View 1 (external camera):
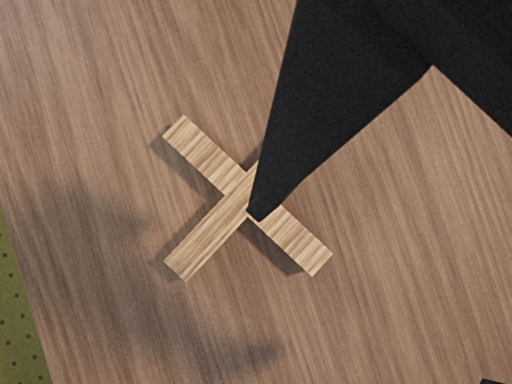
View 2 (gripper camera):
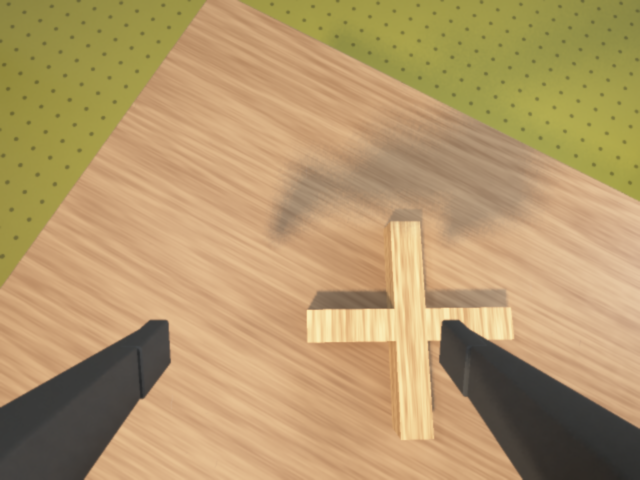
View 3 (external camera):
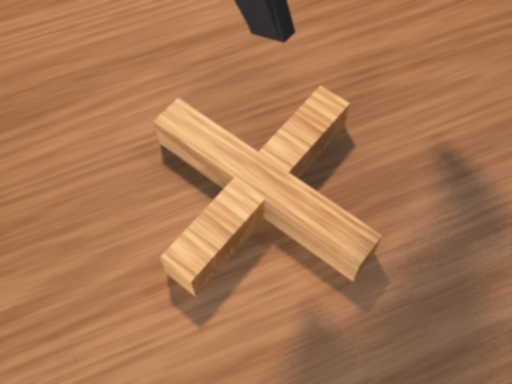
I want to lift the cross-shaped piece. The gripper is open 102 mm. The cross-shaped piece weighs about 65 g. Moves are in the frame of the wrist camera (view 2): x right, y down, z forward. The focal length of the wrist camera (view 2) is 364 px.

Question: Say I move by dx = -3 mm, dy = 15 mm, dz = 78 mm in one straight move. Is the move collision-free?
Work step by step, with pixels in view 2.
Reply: Path of the gripper's tip: (306, 341) to (306, 330)
Height above the table: 113 mm to 34 mm
Nothing is in the way.
Answer: Yes

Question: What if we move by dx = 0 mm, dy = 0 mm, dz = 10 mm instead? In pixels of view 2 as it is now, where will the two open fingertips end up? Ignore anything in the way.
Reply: (180, 335) and (431, 334)

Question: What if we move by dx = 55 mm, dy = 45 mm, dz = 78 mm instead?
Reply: (318, 382) and (488, 381)
